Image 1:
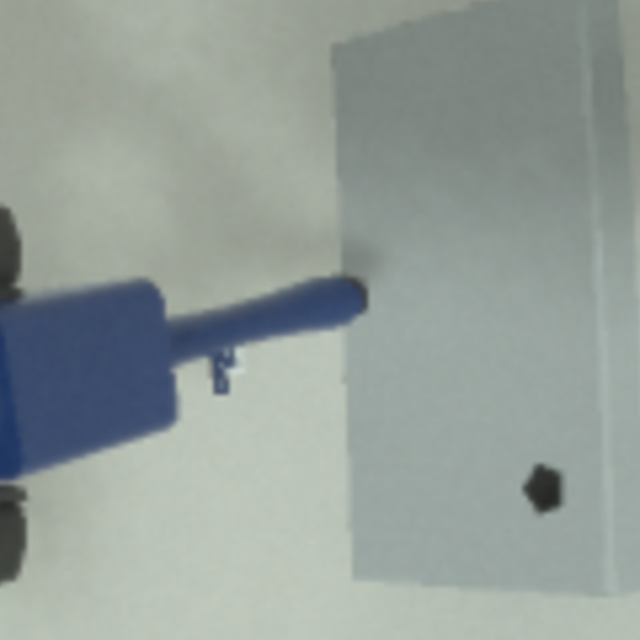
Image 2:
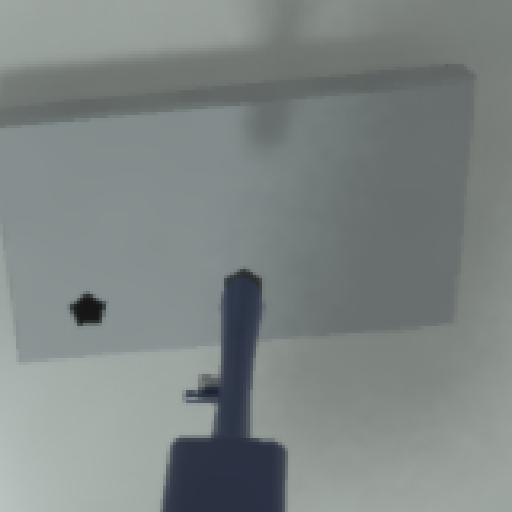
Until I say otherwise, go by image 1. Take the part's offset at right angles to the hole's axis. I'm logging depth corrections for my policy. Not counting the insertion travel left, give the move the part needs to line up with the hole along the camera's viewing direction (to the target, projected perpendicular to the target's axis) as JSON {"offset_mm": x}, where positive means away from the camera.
{"offset_mm": -11.2}

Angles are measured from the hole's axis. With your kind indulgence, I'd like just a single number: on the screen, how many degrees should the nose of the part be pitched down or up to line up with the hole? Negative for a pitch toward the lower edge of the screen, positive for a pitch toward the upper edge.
-10°

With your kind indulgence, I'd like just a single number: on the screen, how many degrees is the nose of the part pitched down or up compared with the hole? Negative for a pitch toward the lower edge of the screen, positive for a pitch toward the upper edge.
+10°

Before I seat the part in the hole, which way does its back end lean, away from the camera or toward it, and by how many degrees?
Toward the camera, by 10 degrees.

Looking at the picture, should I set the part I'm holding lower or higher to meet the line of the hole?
lower

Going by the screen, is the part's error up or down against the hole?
The error is up on the screen.
